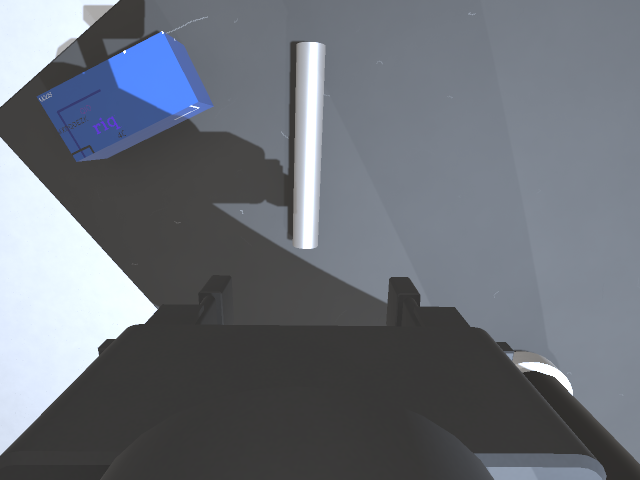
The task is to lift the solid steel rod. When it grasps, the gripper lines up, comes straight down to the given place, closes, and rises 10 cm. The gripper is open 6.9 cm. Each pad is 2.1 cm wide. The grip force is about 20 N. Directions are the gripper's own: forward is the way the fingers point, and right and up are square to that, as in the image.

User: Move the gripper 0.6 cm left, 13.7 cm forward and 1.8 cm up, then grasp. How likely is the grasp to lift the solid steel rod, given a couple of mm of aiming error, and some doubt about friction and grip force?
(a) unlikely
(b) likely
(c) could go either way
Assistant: c

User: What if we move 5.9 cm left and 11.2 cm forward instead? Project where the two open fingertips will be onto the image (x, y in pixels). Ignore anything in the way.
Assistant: (186, 234) and (280, 235)

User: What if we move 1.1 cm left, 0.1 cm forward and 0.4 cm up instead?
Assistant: (207, 291) and (362, 293)

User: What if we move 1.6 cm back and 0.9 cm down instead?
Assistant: (225, 335) and (392, 337)

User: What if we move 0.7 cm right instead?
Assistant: (249, 300) and (403, 301)

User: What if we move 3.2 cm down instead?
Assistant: (236, 362) and (383, 363)

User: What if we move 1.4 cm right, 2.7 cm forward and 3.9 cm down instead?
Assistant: (273, 344) and (399, 345)

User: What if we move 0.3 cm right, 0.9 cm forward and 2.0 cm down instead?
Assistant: (244, 330) and (386, 332)

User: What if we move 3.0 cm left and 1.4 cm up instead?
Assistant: (163, 270) and (321, 272)
